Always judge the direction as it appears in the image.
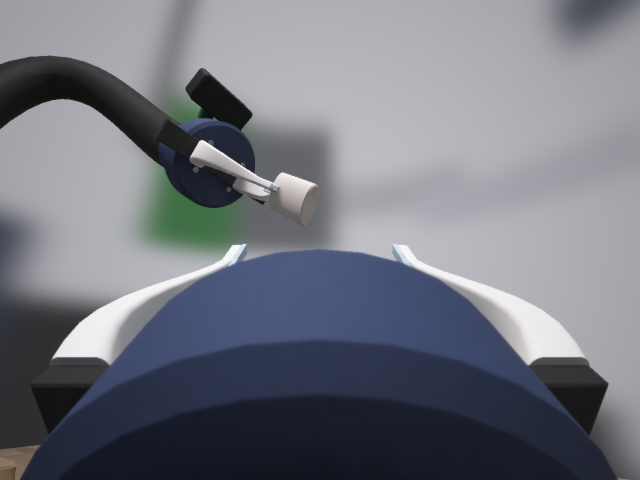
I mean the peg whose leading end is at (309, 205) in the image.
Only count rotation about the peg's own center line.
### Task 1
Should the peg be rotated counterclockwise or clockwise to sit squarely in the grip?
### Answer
clockwise
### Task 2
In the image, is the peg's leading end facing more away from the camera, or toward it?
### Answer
toward
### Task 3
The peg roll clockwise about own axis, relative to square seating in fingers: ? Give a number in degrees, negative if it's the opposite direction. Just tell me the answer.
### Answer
-16
